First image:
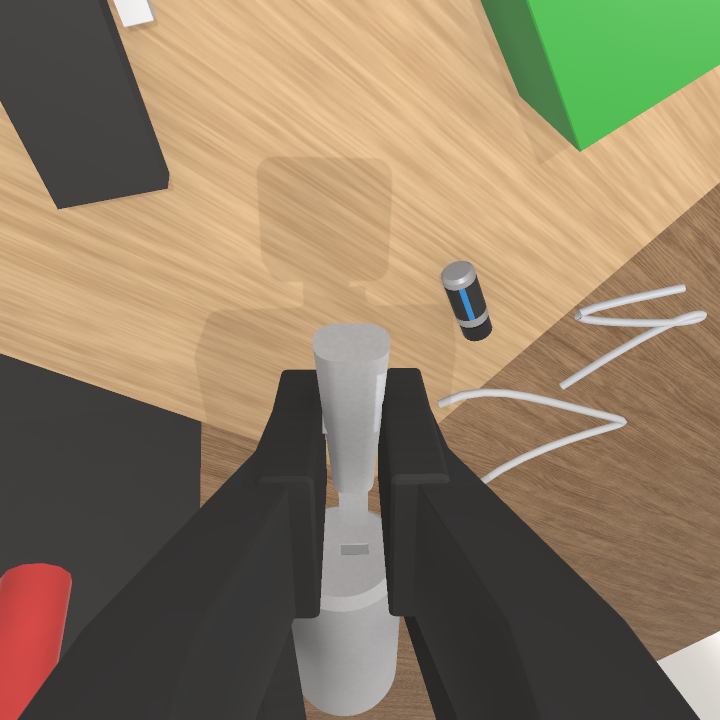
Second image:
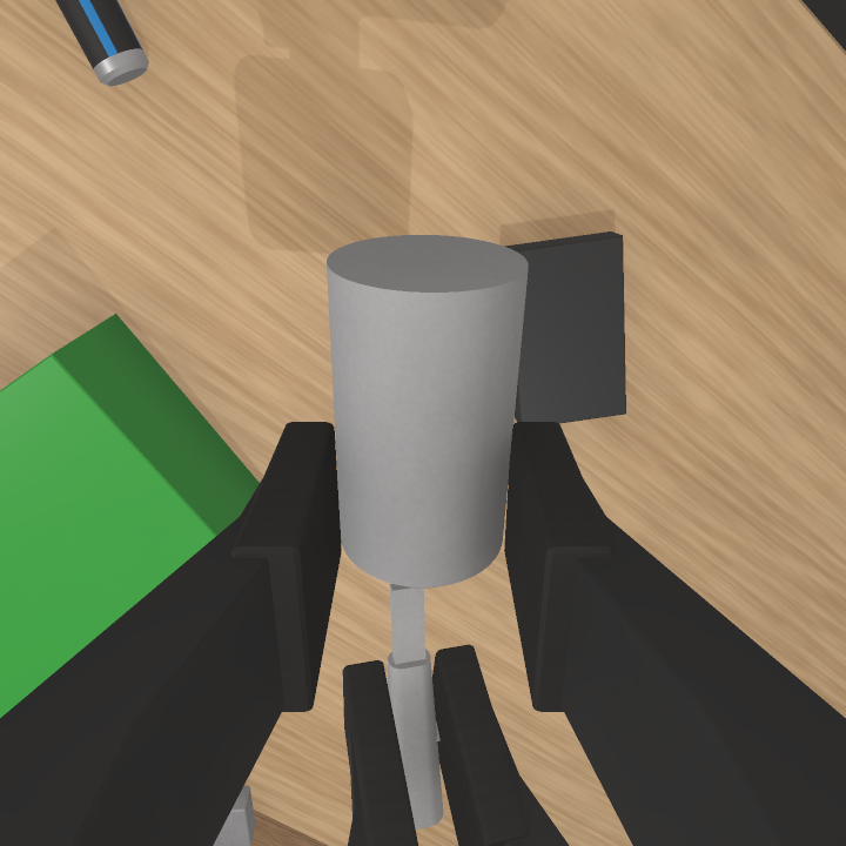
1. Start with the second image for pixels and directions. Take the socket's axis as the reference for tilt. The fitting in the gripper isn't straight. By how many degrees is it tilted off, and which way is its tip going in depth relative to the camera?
10°, tip away from the camera
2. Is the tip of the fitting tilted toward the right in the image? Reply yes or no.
no
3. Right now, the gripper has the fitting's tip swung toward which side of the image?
Left
